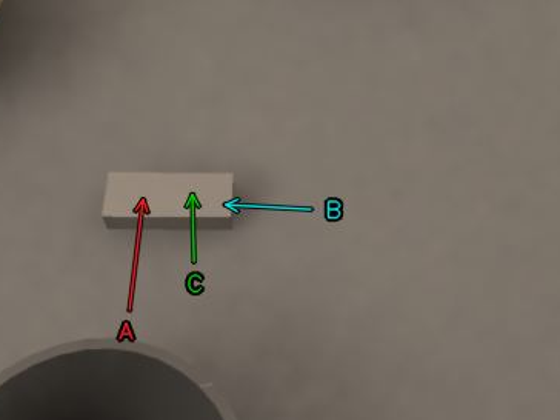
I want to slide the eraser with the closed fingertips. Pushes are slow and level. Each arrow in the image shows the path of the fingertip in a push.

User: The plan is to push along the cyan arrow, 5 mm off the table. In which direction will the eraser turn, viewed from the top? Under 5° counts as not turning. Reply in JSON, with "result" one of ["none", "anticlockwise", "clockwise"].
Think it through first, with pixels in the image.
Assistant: The push goes from (311, 209) to (225, 204).
In the image, it goes mostly left.
The center of mass is at (170, 201).
The push's line passes through the center of mass.
Pushing left, through the center of mass, slides it with almost no turn.
Answer: {"result": "none"}
